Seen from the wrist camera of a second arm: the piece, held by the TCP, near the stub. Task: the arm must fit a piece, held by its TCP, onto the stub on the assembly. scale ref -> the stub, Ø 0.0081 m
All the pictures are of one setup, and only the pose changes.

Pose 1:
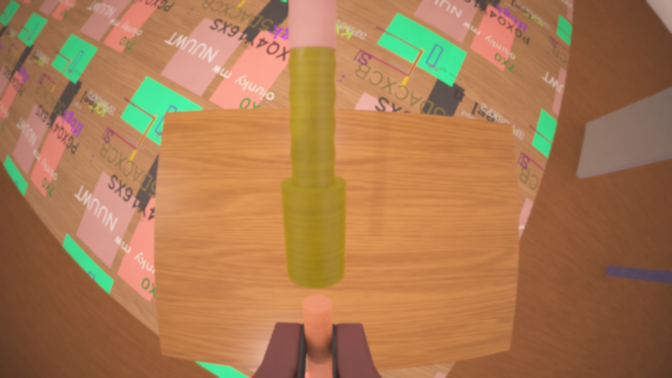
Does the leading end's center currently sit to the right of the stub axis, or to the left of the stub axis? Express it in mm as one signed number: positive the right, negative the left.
0.0
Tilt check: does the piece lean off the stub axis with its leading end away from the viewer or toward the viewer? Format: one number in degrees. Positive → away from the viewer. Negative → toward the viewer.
0
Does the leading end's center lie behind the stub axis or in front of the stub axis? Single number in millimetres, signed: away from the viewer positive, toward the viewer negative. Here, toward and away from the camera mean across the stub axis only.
0.0
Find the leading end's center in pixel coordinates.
[316, 272]

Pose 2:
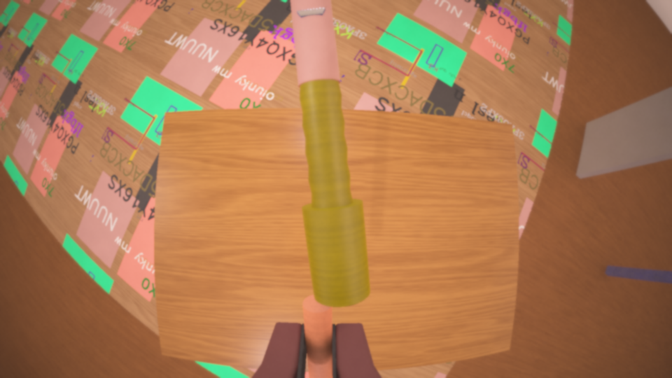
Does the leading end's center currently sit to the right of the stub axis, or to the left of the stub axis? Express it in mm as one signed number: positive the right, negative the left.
6.8
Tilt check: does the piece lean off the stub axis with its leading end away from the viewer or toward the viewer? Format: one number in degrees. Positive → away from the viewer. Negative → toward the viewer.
-11
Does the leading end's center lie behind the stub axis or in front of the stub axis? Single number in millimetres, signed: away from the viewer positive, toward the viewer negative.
-1.7
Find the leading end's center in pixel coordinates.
[342, 294]

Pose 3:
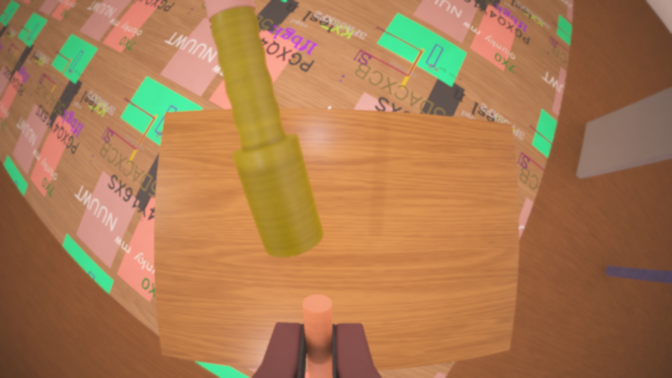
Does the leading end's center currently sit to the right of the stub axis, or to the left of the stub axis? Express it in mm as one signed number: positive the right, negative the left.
-5.1
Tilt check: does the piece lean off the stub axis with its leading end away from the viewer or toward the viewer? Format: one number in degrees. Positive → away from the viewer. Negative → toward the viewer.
1
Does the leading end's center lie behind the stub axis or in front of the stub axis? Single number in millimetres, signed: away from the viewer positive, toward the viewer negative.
-0.6
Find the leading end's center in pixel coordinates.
[294, 240]

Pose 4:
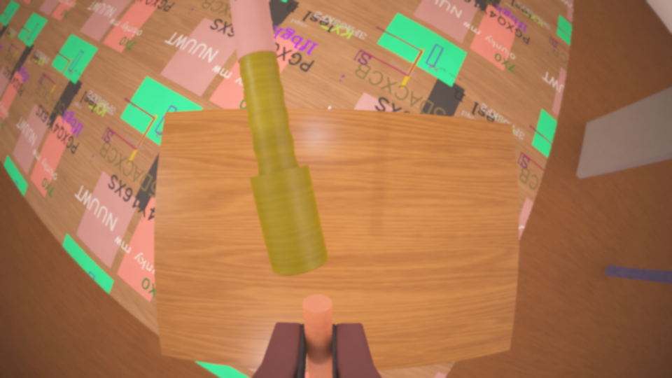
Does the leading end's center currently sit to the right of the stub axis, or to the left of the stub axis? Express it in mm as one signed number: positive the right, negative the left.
-3.9
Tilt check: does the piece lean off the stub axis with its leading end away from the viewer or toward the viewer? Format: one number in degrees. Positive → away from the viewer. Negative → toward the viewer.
-12
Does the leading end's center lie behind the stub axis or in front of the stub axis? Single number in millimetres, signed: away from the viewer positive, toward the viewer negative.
0.8
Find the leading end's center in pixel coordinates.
[300, 263]

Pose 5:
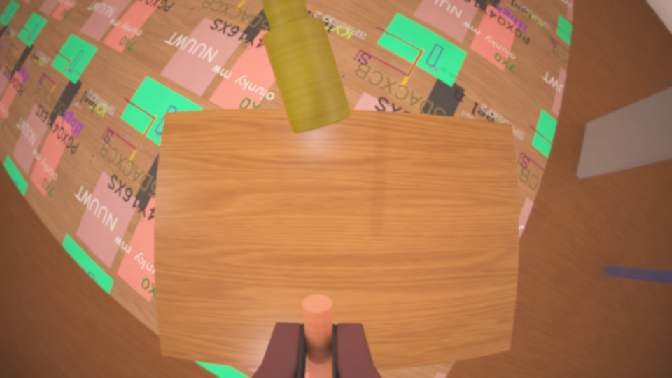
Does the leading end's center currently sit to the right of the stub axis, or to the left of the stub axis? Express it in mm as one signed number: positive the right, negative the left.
2.2
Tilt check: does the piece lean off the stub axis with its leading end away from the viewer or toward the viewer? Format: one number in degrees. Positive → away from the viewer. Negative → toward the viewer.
2
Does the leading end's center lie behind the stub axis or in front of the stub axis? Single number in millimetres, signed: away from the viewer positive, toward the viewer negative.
7.5
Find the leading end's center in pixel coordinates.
[322, 123]

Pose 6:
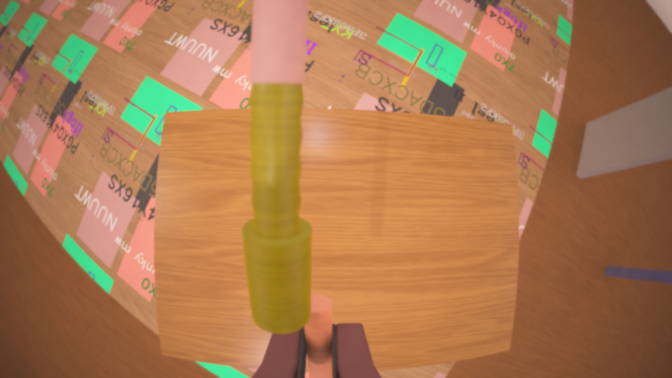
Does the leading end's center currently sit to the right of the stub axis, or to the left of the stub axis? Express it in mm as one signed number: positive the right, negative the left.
-9.7
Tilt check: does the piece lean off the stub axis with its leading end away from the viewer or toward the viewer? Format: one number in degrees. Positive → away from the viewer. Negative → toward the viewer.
2
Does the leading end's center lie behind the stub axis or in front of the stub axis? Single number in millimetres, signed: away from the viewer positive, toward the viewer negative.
-6.8
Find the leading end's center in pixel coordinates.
[281, 313]

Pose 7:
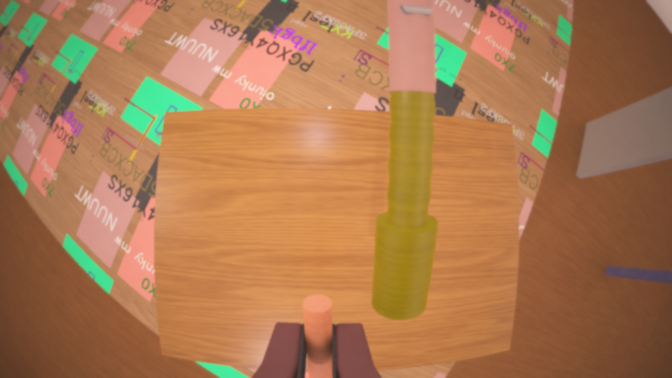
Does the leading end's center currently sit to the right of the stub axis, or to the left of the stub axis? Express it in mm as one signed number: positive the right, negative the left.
22.2
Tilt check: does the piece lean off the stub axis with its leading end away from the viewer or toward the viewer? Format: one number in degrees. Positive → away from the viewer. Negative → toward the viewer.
-2
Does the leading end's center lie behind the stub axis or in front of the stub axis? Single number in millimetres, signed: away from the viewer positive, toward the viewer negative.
-0.6
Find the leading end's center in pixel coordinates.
[398, 303]

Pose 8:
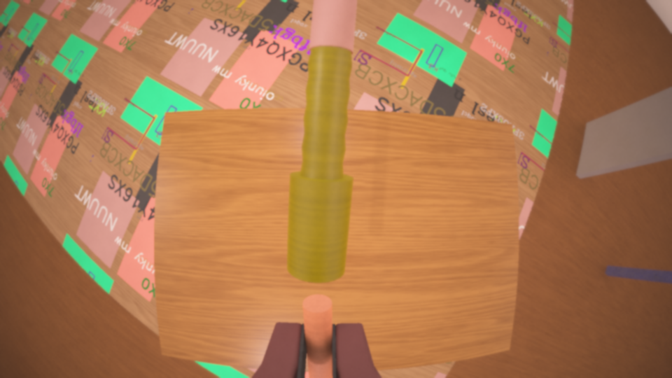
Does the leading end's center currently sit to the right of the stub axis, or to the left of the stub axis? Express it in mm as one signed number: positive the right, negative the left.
0.0
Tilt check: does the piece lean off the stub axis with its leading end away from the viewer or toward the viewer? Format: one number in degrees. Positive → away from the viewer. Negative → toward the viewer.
-6
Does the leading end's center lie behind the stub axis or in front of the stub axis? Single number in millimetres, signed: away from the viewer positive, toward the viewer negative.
0.0
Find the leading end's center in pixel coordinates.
[315, 269]
